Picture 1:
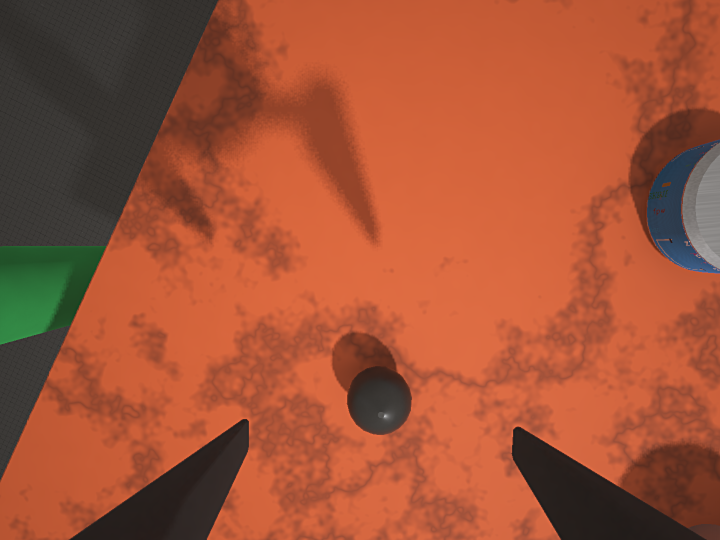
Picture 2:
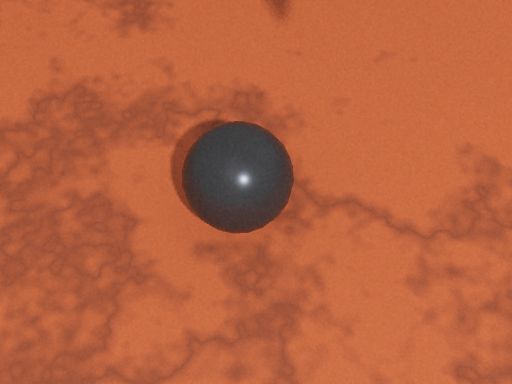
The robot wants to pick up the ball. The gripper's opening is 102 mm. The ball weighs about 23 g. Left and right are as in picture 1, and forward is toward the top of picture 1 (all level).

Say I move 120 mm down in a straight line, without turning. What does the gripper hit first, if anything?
The table
